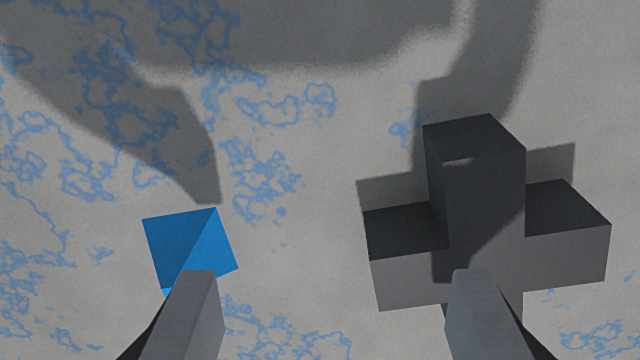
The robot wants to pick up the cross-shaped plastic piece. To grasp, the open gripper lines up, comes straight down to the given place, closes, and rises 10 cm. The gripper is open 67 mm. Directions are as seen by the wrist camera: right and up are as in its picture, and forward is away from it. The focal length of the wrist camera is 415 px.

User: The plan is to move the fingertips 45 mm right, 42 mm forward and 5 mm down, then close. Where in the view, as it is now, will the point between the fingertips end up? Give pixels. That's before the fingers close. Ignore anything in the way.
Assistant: (444, 281)

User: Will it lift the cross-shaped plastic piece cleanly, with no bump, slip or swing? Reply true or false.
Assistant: true

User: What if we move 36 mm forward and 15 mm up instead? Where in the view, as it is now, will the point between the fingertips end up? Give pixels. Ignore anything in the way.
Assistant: (330, 235)

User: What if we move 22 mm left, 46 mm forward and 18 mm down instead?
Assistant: (275, 312)

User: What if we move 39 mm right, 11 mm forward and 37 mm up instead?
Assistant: (453, 176)

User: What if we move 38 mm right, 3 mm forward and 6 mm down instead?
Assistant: (457, 319)
